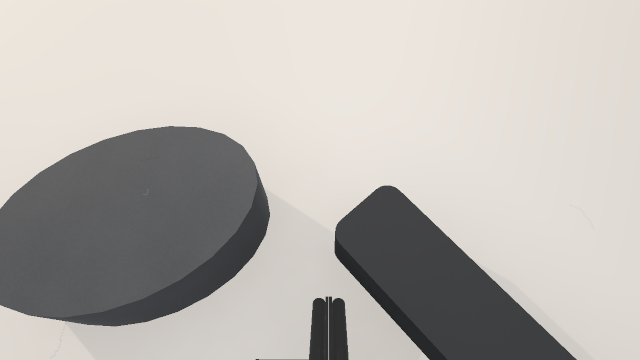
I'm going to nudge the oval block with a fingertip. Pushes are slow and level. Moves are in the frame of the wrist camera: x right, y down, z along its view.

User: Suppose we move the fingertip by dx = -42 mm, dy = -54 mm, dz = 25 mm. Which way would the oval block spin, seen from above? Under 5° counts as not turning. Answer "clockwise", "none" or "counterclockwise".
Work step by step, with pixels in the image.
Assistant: The push goes from (328, 328) to (209, 154).
In the image, it goes mostly up.
The center of mass is at (142, 227). Projected to the push's height, it's at (147, 231).
The push's line passes right of the center of mass.
Pushing up, right of the center of mass, turns it counterclockwise.
Answer: counterclockwise
